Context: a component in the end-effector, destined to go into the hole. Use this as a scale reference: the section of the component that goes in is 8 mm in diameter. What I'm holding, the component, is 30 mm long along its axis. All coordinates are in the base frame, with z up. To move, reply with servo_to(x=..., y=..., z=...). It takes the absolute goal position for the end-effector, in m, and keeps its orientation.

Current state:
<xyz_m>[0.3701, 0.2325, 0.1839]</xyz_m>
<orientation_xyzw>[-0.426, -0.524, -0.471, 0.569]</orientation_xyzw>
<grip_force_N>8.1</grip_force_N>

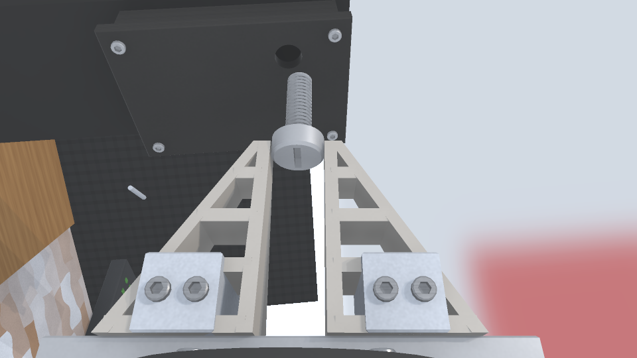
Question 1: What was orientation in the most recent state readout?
[-0.426, -0.524, -0.471, 0.569]

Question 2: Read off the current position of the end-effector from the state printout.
[0.3701, 0.2325, 0.1839]
